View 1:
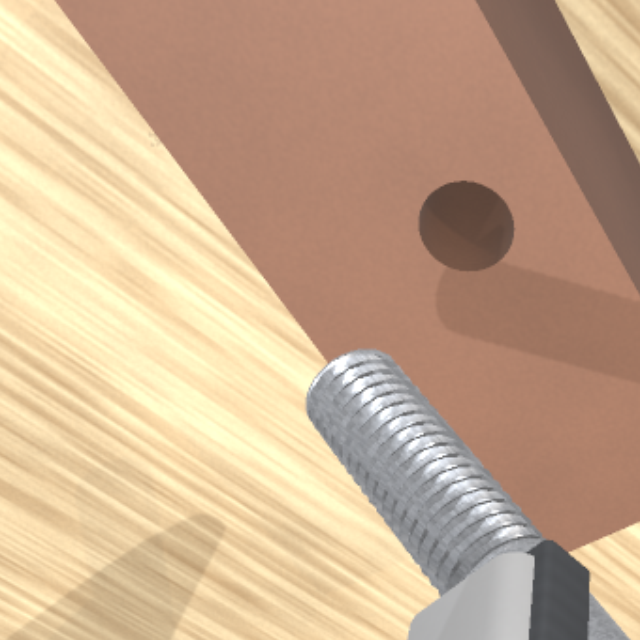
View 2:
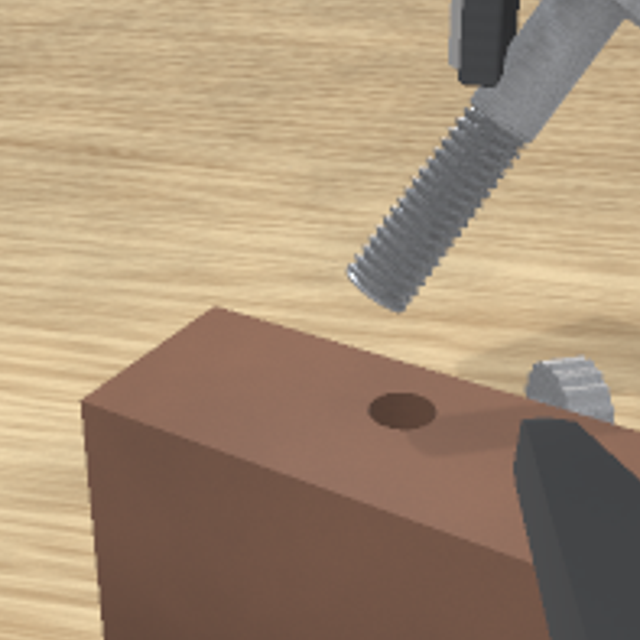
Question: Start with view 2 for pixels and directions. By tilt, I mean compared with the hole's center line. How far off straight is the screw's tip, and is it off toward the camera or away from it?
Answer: 12°, toward the camera
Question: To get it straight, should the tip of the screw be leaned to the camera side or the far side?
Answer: Lean it 12° to the far side.
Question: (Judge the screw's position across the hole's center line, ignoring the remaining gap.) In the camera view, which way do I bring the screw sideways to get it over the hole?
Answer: To the right
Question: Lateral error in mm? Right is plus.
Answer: -5.4 mm
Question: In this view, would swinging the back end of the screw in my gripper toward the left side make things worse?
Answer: No
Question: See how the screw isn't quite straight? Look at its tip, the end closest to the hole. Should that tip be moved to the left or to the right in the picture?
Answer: Right
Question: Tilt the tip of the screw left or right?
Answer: Right
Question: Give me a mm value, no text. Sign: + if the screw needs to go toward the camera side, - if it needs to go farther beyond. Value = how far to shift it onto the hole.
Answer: -11.8
